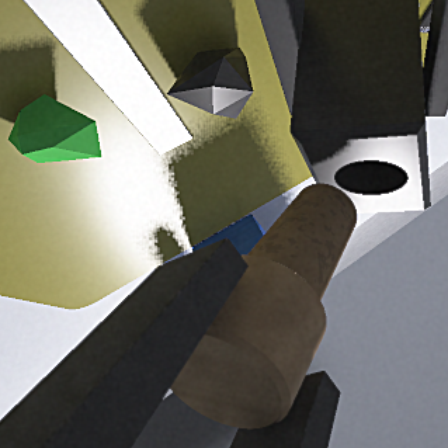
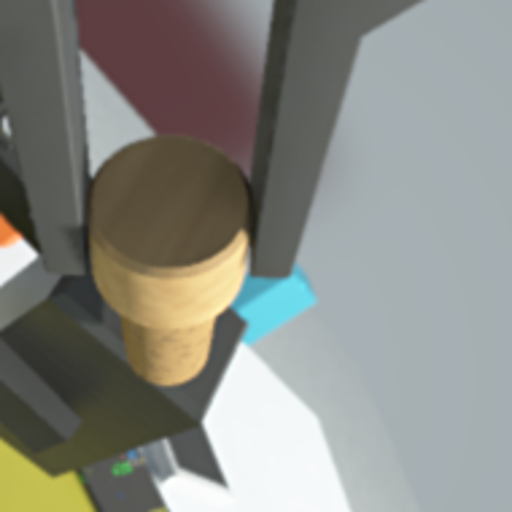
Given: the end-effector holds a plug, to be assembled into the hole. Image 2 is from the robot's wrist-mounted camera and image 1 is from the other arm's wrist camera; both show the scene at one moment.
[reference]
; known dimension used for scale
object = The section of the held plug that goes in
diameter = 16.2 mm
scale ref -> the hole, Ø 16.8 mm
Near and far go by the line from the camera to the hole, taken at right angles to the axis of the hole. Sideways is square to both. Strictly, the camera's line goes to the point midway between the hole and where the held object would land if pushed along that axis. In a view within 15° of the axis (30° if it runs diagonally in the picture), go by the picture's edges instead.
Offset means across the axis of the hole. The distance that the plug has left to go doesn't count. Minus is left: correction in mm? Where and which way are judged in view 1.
10.0 mm
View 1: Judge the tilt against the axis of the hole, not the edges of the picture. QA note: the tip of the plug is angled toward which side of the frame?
Right
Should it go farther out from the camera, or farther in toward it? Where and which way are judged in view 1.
Farther in toward the camera, 5.0 mm.
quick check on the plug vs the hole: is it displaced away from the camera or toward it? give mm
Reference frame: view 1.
away from the camera, 5.0 mm
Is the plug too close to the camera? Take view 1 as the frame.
No.
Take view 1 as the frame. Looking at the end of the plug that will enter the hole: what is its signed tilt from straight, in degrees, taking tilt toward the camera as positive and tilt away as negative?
-30°
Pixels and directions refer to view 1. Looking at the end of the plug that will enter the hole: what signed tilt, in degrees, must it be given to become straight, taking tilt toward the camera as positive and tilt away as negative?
30°
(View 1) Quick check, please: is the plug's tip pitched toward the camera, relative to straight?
No
